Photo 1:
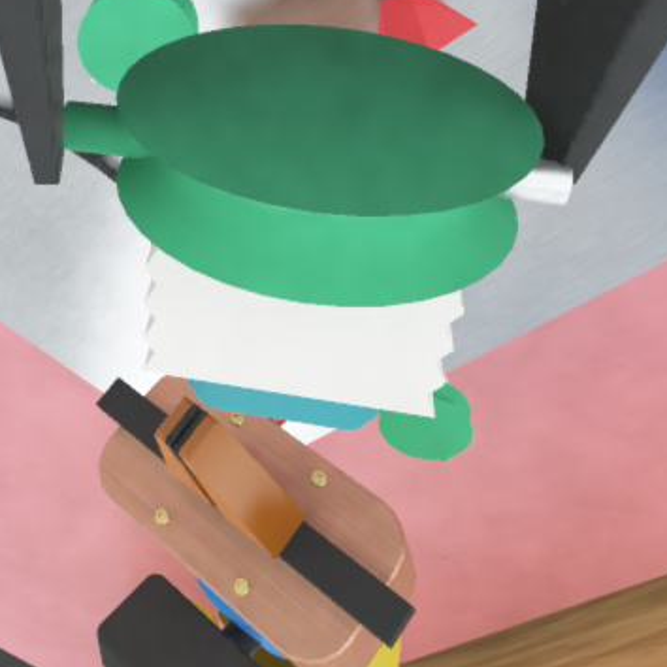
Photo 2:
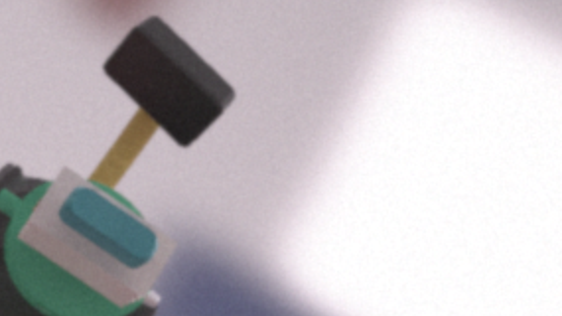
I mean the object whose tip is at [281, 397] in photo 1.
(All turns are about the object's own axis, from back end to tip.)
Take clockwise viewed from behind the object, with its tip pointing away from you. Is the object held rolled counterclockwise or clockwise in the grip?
Clockwise
